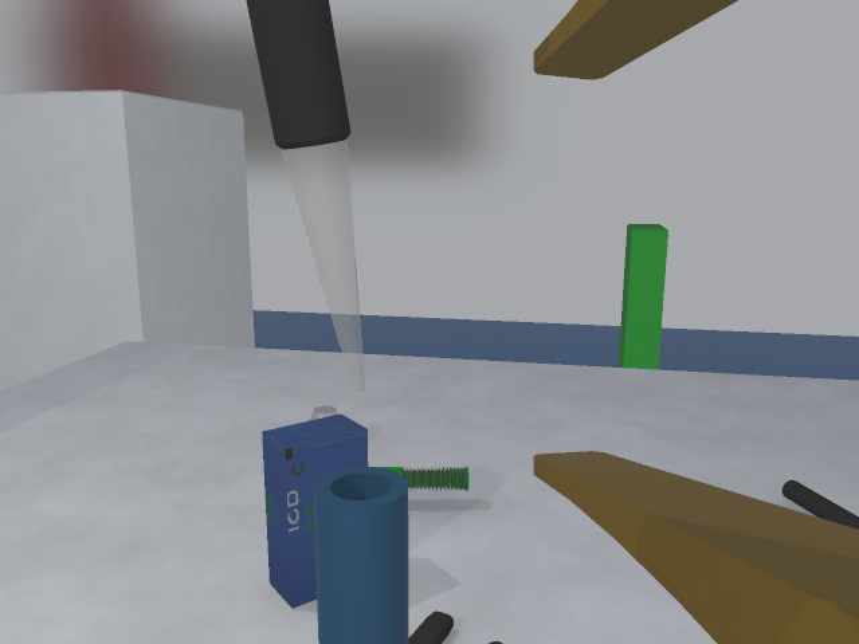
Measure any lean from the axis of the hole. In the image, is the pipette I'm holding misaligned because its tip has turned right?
Yes
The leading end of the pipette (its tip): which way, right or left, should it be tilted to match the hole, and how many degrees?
Left, 8.6°
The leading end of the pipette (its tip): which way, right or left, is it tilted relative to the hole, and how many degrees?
Right, 8.6°
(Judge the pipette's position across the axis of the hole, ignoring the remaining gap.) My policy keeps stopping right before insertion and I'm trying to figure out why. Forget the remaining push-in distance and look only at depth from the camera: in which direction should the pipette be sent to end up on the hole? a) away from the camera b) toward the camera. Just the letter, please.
a
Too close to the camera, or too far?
Too close.
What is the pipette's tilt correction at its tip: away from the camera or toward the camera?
The tip needs 5.1° toward the camera.
